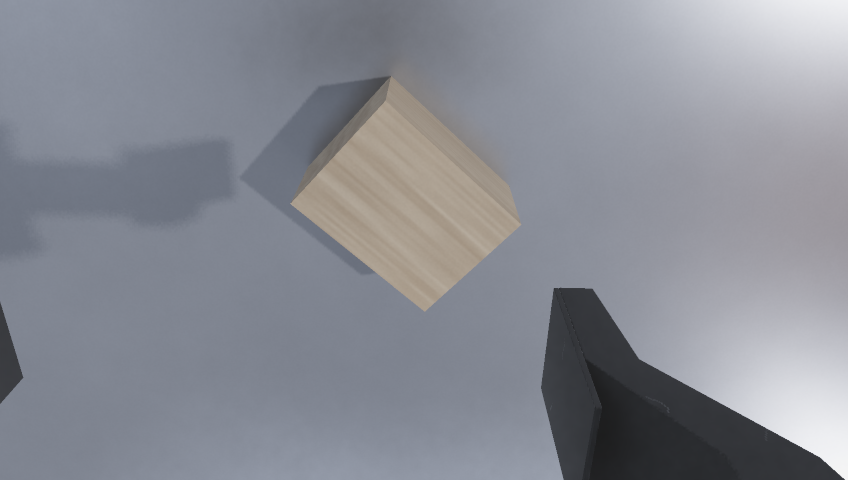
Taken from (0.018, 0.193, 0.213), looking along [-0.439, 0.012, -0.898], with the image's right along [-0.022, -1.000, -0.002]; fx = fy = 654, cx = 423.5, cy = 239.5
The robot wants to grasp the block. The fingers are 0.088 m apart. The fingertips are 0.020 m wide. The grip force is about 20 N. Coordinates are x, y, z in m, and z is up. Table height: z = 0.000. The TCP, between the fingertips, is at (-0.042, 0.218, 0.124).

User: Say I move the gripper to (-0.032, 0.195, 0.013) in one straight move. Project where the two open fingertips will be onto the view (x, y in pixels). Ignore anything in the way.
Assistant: (281, 97) and (565, 104)

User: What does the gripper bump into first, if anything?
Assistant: Nothing
